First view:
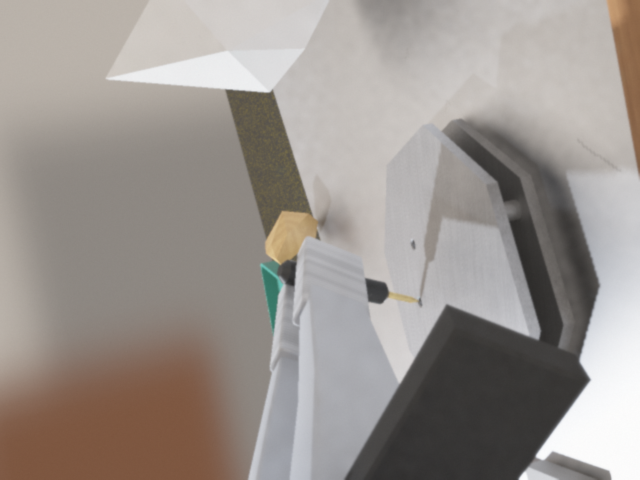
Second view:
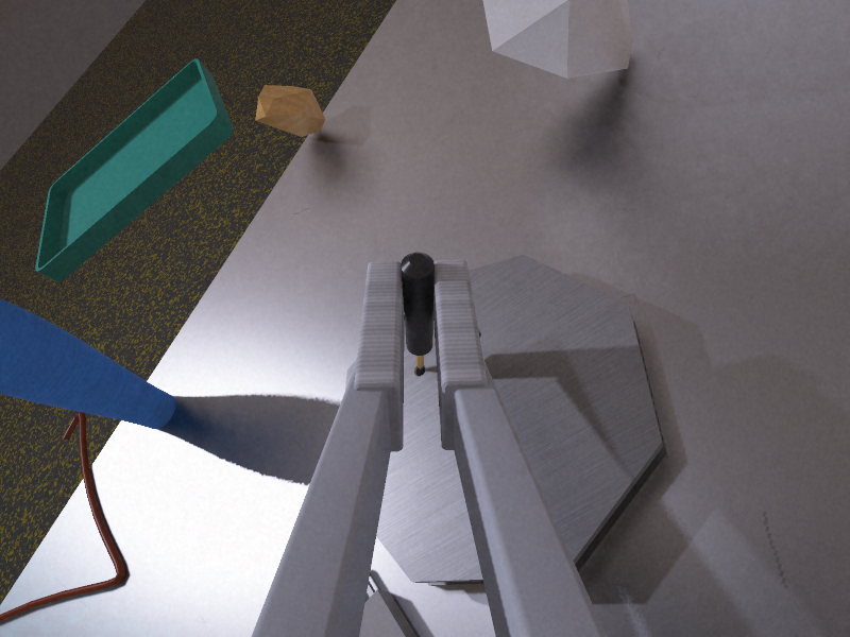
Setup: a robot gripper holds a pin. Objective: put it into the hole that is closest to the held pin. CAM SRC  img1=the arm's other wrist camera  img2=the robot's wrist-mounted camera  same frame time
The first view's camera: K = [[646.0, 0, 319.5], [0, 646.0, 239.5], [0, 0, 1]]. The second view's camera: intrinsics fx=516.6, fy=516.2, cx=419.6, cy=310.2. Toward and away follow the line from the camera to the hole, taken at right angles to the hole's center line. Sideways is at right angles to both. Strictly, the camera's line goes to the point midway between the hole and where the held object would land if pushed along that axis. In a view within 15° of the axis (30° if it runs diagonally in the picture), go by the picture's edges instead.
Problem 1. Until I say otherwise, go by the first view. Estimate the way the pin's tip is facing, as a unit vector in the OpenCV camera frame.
[0.87, 0.22, 0.43]
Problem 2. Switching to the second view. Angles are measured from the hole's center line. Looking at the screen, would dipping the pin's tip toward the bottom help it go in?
No
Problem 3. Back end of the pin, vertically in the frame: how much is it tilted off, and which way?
20°, up
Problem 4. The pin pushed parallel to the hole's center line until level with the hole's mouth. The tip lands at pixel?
(420, 369)
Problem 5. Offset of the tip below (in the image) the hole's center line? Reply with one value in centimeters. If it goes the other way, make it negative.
-0.03
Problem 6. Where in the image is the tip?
(420, 369)
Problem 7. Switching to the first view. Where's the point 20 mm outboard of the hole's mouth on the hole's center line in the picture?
(363, 315)
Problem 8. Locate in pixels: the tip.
(419, 301)
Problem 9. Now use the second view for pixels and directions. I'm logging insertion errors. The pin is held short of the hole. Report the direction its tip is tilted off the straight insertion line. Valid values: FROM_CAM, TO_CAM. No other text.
FROM_CAM
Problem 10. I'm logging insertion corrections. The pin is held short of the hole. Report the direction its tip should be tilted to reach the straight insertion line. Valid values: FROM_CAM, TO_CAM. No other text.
TO_CAM
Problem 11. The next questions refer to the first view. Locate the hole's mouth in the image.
(419, 302)
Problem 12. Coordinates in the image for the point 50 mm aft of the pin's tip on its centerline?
(284, 271)
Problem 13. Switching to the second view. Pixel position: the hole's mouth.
(419, 370)
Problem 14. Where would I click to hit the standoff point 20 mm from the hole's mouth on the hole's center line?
(385, 341)
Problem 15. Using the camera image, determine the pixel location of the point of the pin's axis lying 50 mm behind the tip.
(417, 263)
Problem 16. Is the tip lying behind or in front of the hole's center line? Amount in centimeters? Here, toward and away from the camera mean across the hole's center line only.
In front, 0.01 cm
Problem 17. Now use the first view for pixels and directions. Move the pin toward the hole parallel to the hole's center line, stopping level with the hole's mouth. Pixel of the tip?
(419, 301)
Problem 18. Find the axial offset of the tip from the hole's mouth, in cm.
0.02 cm
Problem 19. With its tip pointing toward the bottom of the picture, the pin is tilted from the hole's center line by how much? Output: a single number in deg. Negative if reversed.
21
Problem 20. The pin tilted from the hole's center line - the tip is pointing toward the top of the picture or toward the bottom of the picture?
Down
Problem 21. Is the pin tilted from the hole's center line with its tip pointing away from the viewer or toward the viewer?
Away
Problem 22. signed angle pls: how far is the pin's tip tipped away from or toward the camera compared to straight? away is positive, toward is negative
+18°
